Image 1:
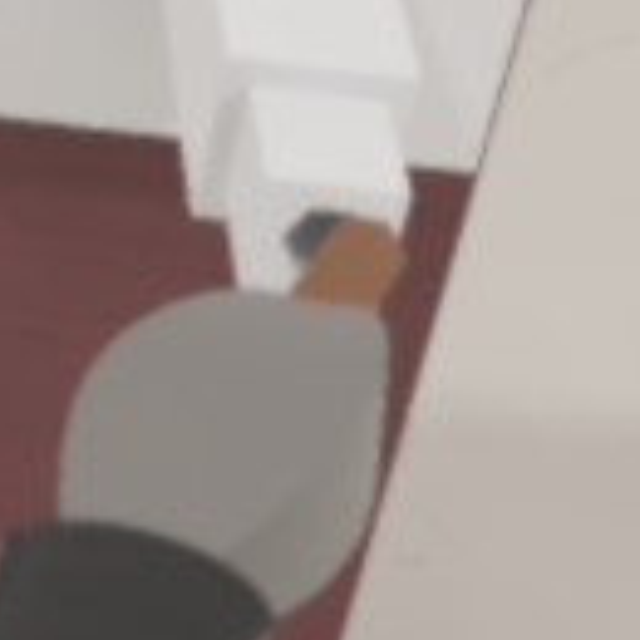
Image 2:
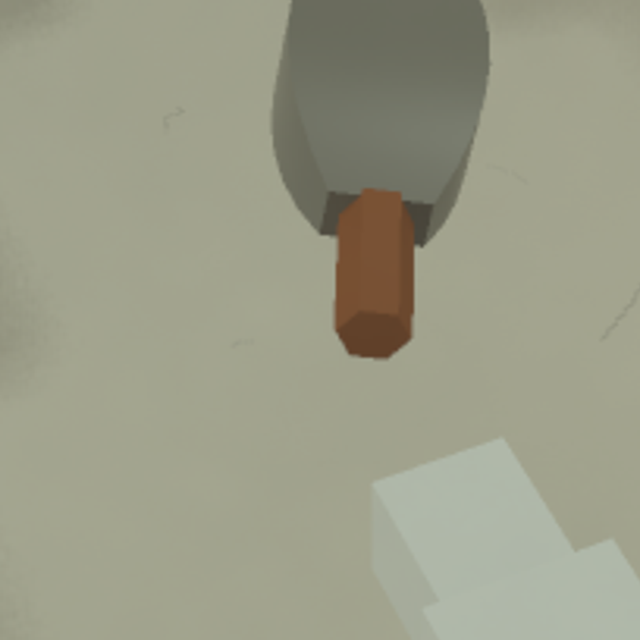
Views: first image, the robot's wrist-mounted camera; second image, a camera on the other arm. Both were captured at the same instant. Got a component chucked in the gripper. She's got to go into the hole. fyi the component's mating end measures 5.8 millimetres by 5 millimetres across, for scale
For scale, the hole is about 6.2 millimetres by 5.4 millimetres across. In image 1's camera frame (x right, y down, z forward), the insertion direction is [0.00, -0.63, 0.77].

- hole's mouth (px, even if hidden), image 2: (437, 503)
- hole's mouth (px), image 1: (323, 243)

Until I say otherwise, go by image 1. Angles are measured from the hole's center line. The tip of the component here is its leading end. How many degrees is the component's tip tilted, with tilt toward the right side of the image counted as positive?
22.1°

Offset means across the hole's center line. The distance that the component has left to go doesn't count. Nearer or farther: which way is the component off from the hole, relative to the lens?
Nearer

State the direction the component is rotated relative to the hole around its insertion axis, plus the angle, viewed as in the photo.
counterclockwise, 9.2°

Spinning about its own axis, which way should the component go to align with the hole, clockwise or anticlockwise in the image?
It should go clockwise.
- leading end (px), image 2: (373, 335)
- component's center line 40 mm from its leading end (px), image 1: (150, 563)

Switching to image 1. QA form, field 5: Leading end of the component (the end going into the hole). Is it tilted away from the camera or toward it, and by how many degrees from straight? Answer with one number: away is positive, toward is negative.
10.9°

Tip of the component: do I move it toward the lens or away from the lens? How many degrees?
Toward the lens, 10.9°
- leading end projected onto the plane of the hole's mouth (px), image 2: (437, 441)
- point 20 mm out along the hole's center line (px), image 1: (357, 411)
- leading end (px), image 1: (365, 250)

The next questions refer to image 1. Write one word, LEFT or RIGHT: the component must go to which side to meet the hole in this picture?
LEFT

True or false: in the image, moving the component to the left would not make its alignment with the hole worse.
True
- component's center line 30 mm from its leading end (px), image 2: (380, 58)
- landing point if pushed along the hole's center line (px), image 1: (346, 162)

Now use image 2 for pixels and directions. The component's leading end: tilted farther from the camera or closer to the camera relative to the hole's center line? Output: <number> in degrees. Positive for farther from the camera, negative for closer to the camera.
-8.1

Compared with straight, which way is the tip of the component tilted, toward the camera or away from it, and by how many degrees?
Toward the camera, 8.1°
